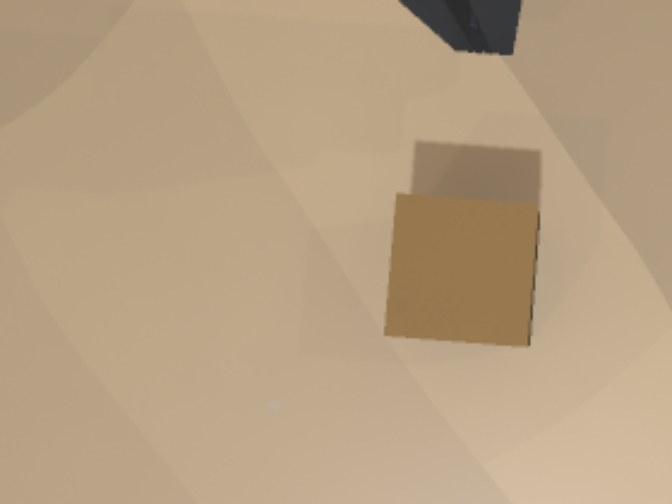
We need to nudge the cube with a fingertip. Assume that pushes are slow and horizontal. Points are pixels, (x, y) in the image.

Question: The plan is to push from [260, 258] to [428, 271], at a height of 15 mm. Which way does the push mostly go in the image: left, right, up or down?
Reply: right

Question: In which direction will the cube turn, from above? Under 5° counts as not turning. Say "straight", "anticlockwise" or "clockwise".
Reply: straight
